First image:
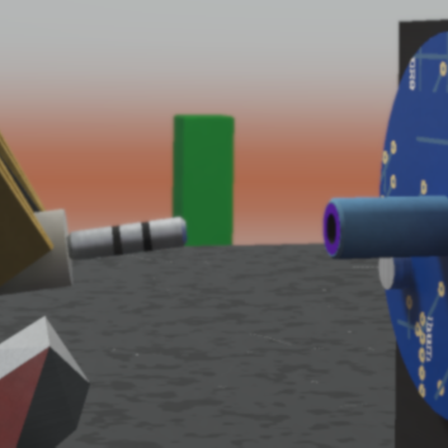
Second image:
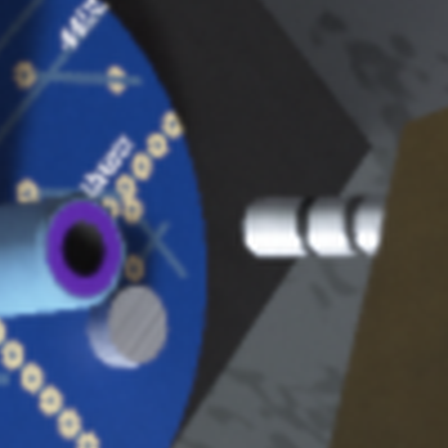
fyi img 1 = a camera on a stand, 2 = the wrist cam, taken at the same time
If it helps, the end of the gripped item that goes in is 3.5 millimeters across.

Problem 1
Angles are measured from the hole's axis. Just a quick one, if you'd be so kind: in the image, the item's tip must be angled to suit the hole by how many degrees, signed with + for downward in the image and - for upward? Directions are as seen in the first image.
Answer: +6°
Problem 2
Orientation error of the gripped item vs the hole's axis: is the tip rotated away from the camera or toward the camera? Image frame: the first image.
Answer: Toward
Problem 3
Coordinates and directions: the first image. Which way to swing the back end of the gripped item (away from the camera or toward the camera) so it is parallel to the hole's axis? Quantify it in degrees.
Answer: 14° toward
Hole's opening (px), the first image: (331, 228)
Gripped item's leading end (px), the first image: (186, 231)
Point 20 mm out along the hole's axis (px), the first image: (173, 233)
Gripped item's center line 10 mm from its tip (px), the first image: (102, 242)
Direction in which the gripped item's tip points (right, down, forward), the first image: [0.98, -0.12, 0.13]
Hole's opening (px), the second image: (83, 249)
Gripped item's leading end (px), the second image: (255, 227)
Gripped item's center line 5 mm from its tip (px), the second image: (321, 225)
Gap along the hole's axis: 18.4 mm
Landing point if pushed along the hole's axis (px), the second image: (82, 250)
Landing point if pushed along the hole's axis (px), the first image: (331, 227)
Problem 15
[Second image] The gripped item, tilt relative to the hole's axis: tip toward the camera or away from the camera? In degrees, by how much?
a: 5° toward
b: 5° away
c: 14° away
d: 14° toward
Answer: d
